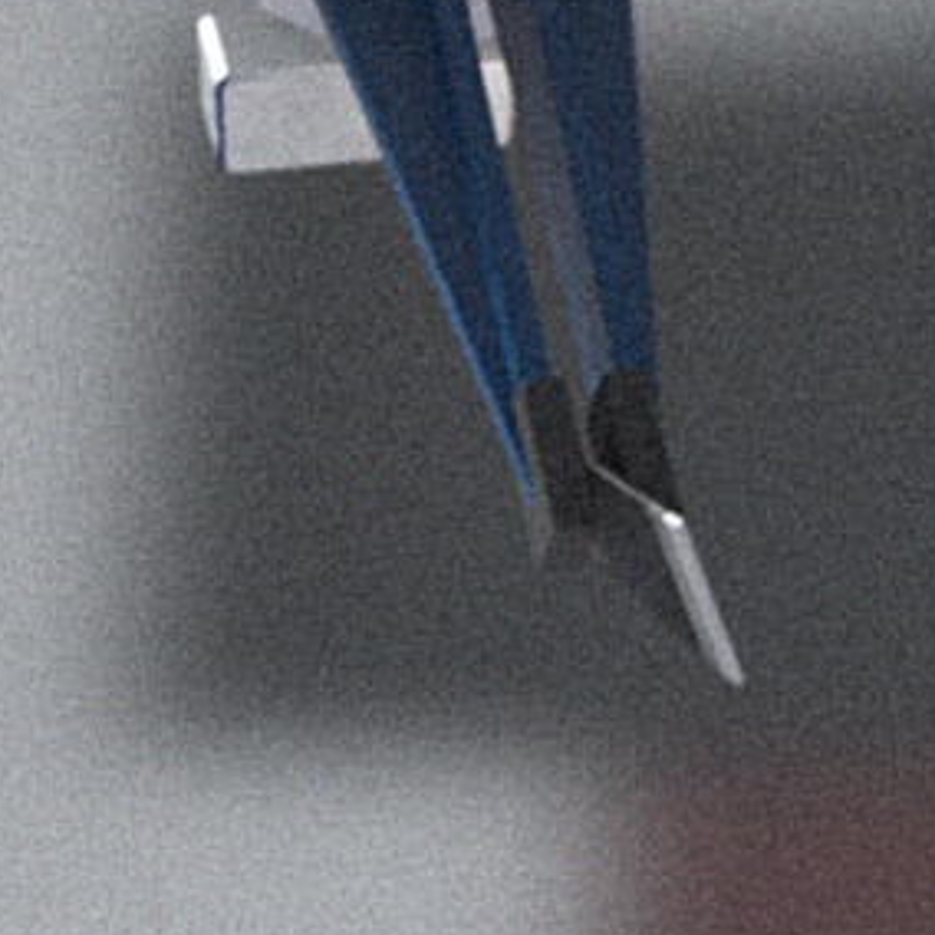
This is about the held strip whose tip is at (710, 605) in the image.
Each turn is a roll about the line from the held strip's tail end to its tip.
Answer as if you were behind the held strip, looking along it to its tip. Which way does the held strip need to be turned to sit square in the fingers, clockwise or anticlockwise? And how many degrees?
20° anticlockwise
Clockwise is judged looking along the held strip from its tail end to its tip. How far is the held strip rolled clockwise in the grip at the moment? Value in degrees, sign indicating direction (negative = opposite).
20
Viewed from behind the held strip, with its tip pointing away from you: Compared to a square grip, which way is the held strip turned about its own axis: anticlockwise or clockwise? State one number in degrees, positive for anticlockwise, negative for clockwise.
-20
